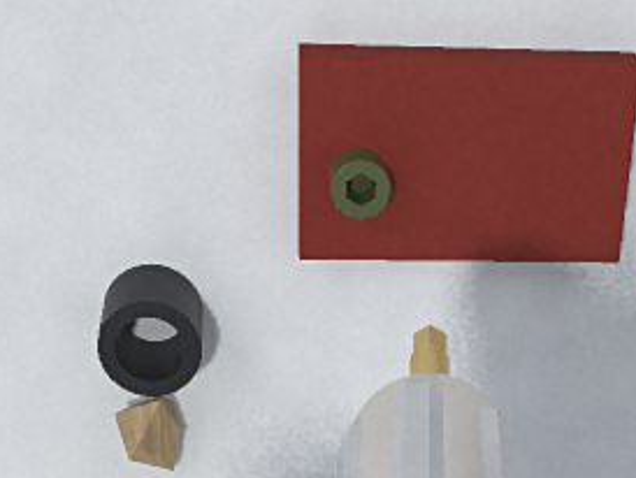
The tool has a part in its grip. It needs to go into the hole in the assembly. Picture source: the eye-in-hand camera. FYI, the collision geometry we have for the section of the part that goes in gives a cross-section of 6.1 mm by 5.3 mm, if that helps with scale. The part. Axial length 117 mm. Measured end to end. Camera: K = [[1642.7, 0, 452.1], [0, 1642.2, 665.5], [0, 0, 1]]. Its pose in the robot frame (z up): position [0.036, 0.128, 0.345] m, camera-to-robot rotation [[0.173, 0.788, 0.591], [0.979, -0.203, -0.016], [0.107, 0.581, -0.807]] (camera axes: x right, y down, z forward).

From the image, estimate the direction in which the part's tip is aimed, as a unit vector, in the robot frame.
[0.13, 0.07, -0.99]
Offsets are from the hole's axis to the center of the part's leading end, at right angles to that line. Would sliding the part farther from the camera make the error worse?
No
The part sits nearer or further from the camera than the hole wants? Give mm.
Nearer, 2.9 mm.
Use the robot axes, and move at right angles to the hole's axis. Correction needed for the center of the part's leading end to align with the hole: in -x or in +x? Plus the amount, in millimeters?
+x, 2.8 mm
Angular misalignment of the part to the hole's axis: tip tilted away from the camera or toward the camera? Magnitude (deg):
away, 7°
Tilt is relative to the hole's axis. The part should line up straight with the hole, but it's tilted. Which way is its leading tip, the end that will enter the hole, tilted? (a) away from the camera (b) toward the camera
a
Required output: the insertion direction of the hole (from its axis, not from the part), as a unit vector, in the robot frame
[0.00, 0.00, -1.00]
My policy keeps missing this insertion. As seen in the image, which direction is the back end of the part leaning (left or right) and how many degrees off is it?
Left, 4 degrees
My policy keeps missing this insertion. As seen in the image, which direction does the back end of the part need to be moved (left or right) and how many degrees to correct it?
Right, 4 degrees
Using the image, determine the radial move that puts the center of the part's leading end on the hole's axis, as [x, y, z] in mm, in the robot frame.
[2.8, -6.7, 0.0]
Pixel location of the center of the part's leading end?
[429, 342]
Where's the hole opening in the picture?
[361, 190]
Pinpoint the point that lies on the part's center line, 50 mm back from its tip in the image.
[429, 460]
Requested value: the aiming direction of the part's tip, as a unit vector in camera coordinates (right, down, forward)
[-0.01, -0.49, 0.87]
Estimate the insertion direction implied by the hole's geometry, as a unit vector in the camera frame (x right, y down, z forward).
[-0.11, -0.58, 0.81]
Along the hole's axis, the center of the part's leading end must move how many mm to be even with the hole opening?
82.4 mm
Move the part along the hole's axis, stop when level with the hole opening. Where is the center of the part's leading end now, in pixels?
[390, 170]
